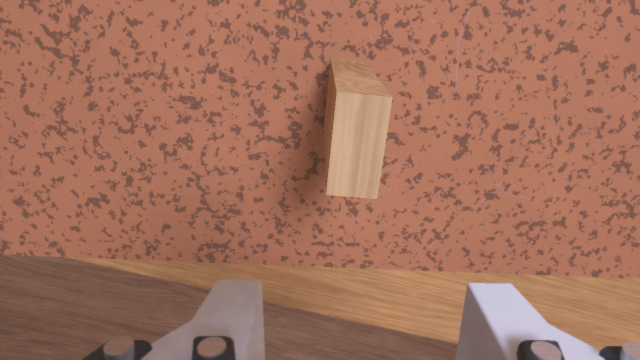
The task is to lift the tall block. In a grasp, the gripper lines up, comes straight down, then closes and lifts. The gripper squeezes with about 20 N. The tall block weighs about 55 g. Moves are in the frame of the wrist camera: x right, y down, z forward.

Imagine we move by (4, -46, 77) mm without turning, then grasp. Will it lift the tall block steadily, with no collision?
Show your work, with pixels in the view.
Open fingertips: (298, 142) and (409, 143)
Their height above the table: 104 mm
Way in: clear.
The fingers overlap it by 9 mm from their tips.
Width at the pads: 21 mm
Once gripped, the pads press on it head-on.
Weight: about 55 g
Center of mass: (349, 114), 1 mm horizontally from the middle of where it's gripped
The pads can hold that.
Answer: Yes.
